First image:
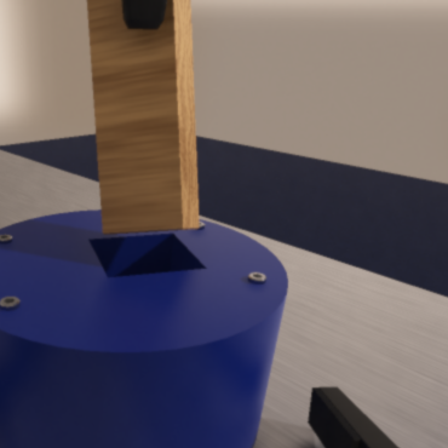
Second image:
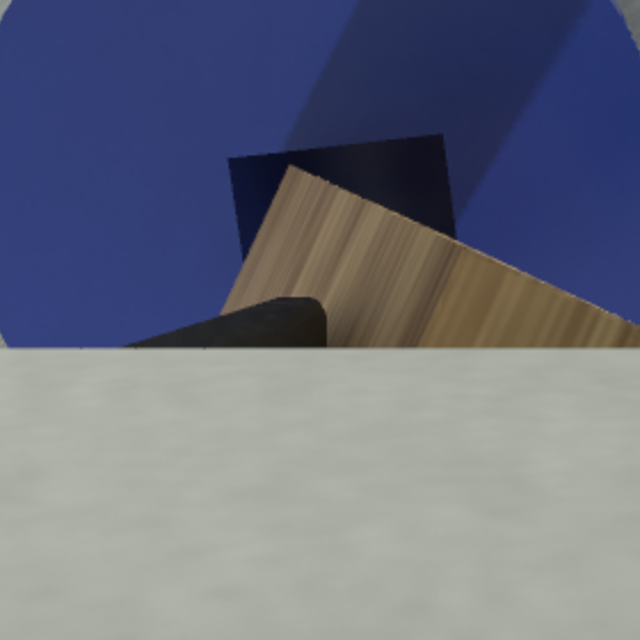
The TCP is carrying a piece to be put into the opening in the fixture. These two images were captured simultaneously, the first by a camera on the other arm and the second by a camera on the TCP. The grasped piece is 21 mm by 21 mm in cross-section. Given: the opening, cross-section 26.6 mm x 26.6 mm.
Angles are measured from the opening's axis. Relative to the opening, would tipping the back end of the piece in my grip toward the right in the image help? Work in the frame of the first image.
Yes
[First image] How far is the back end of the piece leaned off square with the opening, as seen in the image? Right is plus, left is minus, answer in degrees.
-6°
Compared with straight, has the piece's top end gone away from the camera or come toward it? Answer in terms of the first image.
Away
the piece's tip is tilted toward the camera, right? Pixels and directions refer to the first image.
yes
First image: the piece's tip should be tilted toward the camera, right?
no
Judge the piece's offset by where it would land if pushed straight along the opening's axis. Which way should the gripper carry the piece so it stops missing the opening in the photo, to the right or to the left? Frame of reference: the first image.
It should carry it to the left.
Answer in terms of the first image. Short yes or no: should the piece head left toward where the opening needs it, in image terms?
Yes
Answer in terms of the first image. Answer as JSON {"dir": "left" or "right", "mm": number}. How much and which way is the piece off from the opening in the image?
{"dir": "right", "mm": 2.3}
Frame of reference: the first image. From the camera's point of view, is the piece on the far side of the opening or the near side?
The near side
